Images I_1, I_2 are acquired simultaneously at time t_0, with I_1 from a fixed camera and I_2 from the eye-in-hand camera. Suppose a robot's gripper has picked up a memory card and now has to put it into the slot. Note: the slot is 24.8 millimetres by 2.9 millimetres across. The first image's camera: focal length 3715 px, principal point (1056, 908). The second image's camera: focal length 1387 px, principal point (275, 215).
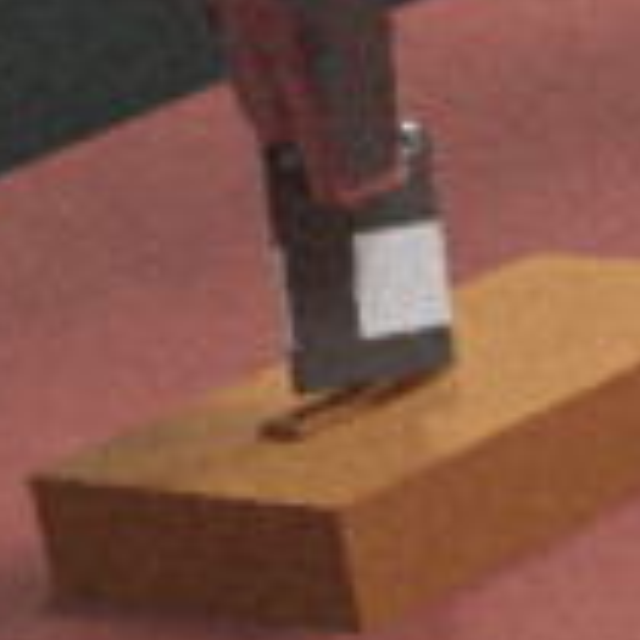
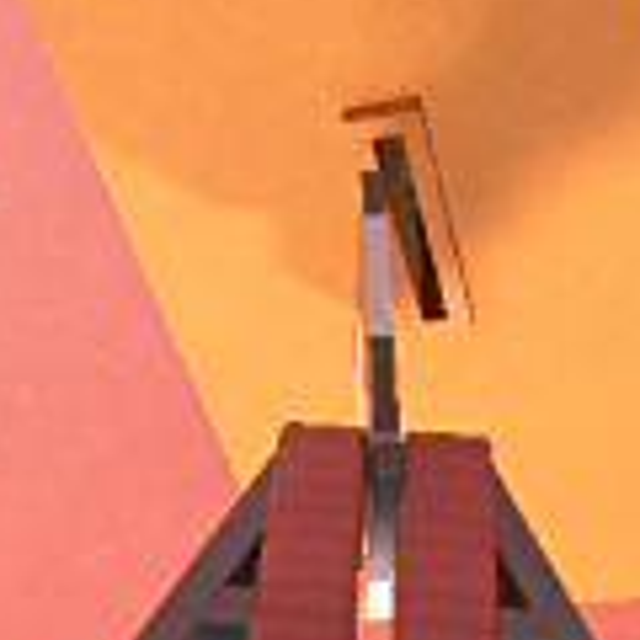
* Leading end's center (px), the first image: (376, 380)
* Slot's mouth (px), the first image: (352, 390)
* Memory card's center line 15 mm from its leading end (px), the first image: (361, 265)
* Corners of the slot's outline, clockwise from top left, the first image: (280, 419), (407, 361), (423, 363), (296, 420)
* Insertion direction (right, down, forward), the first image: [0.12, 0.90, 0.41]
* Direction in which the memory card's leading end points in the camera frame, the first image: [0.08, 0.95, 0.29]
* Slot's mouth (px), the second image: (412, 234)
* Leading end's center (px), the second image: (367, 254)
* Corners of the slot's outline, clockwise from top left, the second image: (370, 138), (400, 133), (449, 320), (421, 323)
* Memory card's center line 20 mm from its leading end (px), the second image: (376, 426)
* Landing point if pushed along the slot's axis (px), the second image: (368, 243)
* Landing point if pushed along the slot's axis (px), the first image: (378, 391)
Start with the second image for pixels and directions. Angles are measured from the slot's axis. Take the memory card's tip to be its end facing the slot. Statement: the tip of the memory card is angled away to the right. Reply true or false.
false
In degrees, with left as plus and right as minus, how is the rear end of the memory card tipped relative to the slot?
-4°
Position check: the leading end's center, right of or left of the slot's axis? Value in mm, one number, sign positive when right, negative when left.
-4.3
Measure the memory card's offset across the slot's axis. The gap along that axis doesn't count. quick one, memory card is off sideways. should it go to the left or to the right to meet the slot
to the right
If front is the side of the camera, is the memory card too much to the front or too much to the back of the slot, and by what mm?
Too much to the back, 1.2 mm.
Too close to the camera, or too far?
Too far.
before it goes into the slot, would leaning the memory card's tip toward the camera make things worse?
yes
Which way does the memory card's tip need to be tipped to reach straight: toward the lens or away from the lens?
Away from the lens, by 7°.
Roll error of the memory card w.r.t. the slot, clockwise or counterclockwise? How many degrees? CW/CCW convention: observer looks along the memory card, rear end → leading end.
14 degrees clockwise
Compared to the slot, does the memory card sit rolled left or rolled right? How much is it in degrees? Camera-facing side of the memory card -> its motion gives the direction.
14 degrees right
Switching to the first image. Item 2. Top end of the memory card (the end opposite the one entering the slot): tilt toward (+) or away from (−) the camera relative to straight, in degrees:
-7°
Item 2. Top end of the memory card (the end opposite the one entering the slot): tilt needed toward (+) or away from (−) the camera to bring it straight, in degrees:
7°
